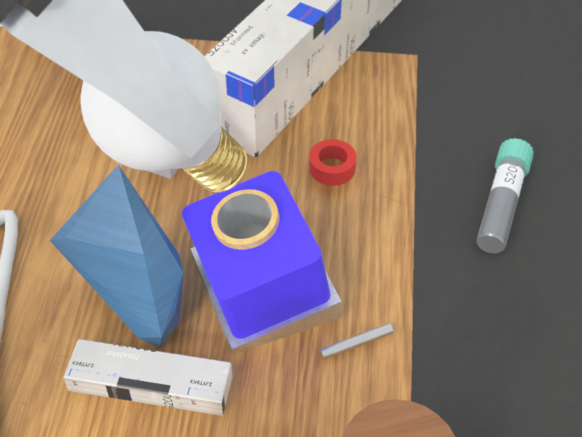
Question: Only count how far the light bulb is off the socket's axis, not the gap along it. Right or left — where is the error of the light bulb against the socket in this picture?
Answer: Left
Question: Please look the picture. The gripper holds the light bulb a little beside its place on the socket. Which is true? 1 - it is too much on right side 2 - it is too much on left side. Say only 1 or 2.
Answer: 2
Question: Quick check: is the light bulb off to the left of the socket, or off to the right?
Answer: It's off to the left.
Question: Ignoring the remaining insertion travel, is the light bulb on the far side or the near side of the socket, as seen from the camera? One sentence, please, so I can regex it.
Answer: It is on the far side.
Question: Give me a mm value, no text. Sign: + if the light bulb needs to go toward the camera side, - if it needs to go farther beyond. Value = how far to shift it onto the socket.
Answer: 1.9
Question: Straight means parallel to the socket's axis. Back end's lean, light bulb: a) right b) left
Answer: b
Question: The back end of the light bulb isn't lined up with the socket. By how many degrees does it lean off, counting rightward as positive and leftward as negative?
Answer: -19.0°
